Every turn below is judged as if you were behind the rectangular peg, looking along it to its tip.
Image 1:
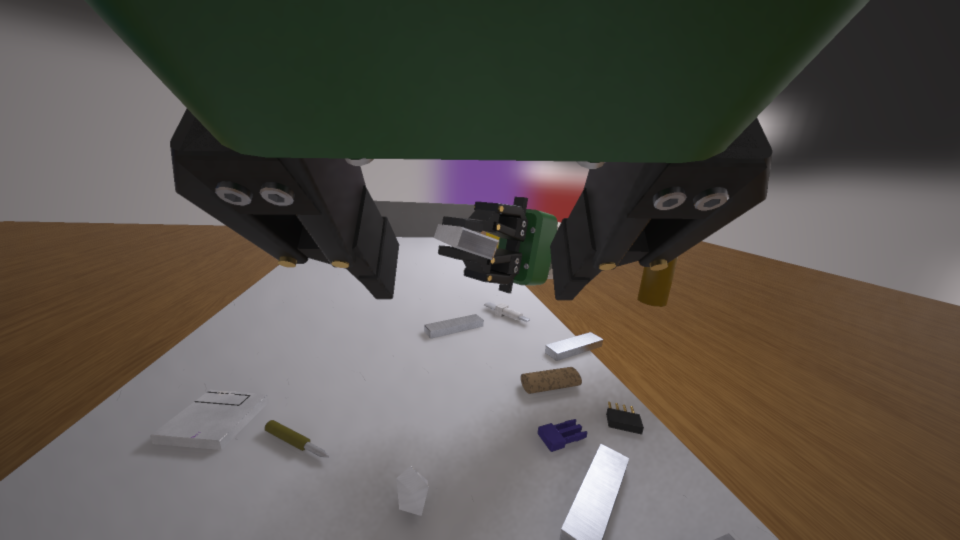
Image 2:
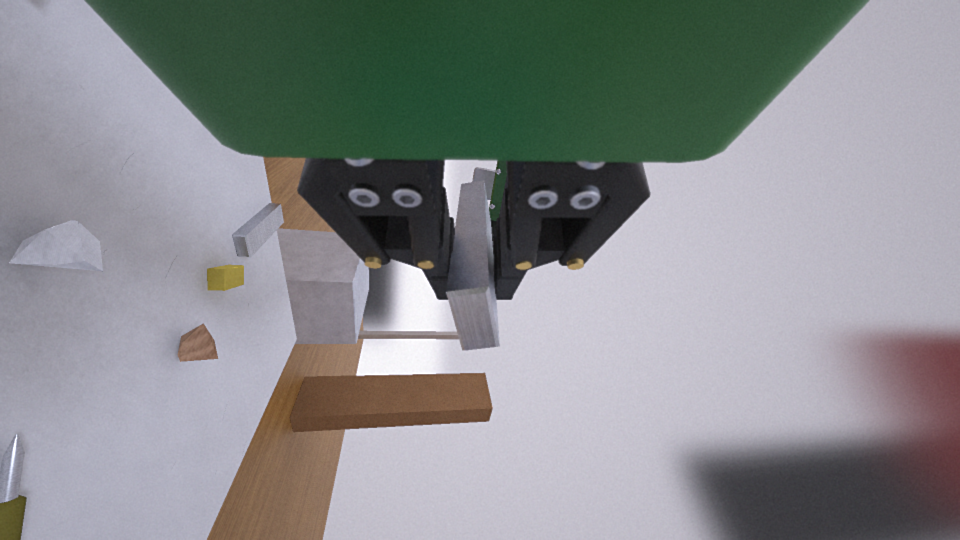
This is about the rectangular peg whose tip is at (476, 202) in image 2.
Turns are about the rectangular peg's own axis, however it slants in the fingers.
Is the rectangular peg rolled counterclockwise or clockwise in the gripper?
Counterclockwise
